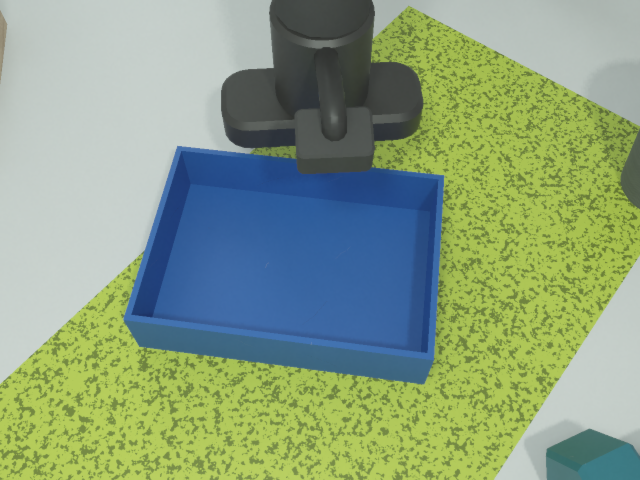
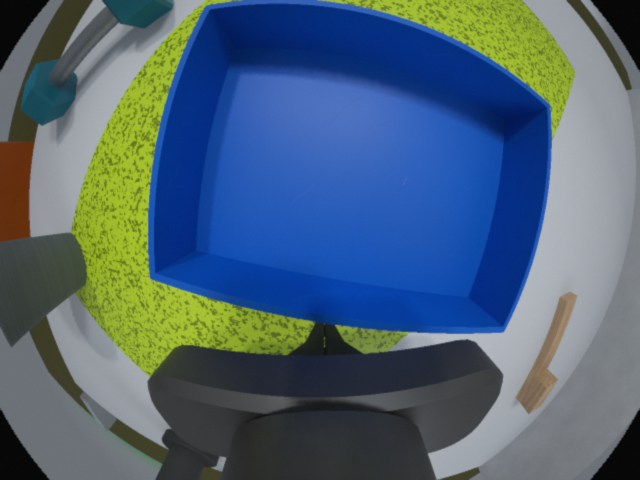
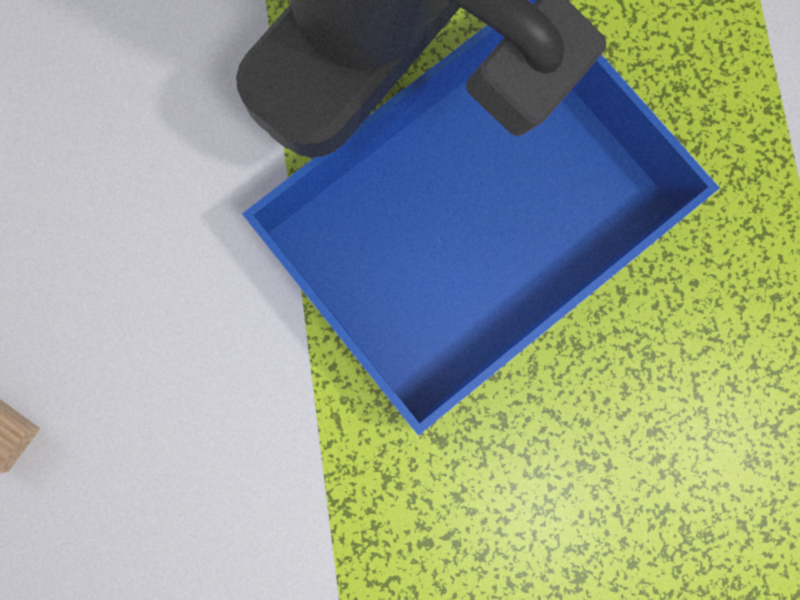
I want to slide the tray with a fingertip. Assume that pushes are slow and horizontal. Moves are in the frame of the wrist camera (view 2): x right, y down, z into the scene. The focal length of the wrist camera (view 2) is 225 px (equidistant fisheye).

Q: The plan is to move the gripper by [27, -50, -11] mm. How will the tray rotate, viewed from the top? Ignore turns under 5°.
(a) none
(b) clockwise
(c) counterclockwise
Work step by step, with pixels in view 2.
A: The push goes from [324, 326] to [375, 244].
In view 2, it goes mostly up.
The center of mass is at [373, 164].
The push's line passes right of the center of mass.
Pushing up, right of the center of mass, turns it counterclockwise.
Answer: c
